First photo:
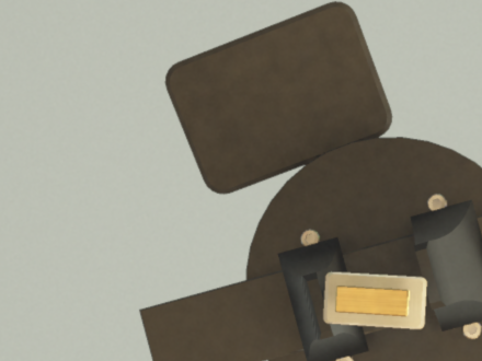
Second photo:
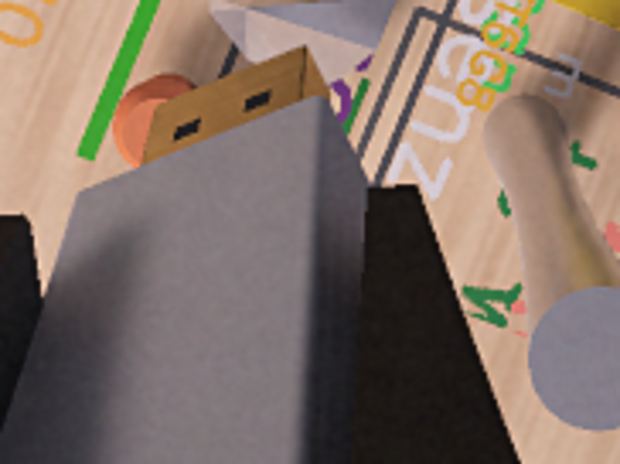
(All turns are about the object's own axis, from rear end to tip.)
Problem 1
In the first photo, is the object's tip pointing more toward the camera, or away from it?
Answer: Toward
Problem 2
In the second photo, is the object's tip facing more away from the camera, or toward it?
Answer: Away
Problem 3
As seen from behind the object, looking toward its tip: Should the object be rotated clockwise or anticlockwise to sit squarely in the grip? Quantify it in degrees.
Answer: Clockwise, 19°
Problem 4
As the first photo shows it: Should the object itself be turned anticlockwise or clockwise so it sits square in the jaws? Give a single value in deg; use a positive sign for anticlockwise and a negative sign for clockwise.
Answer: 19
